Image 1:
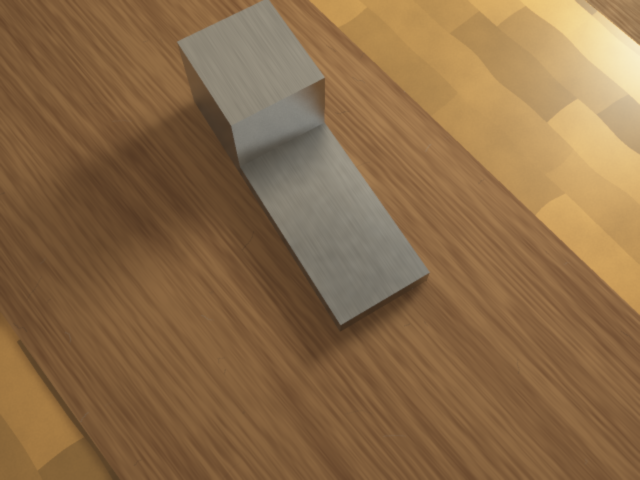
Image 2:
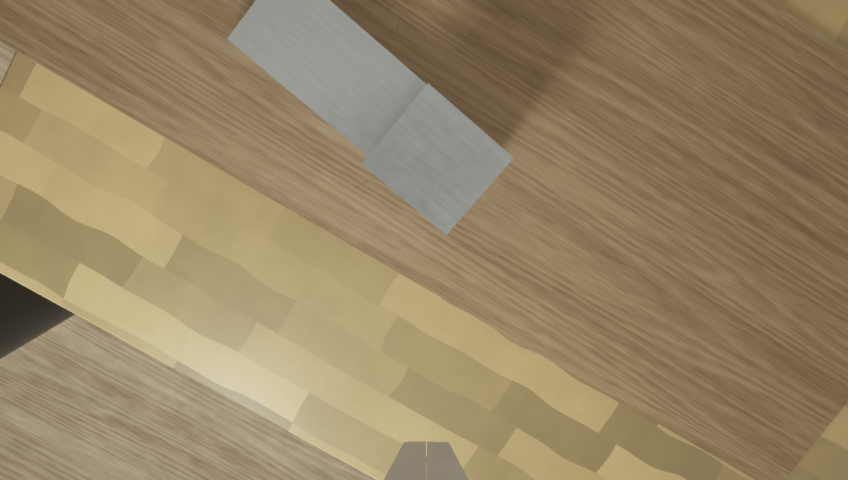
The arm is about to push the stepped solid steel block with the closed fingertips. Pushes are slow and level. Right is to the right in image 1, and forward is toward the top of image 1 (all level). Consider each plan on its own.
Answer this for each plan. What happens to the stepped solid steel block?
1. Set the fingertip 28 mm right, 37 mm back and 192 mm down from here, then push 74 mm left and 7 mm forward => It slides, and turns counterclockwise by about 20° (seen from above).
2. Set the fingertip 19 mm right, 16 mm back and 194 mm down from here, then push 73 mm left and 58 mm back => It slides, and turns counterclockwise by about 40° (seen from above).
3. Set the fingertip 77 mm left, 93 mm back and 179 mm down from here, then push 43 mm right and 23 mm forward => It slides, and turns clockwise by about 10° (seen from above).
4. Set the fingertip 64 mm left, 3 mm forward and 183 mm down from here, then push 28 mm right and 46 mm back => It slides along with almost no turn.
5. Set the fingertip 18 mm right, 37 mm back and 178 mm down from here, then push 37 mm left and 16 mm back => It slides, and turns counterclockwise by about 15° (seen from above).
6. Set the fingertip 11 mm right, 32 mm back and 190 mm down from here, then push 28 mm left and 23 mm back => It slides, and turns counterclockwise by about 15° (seen from above).
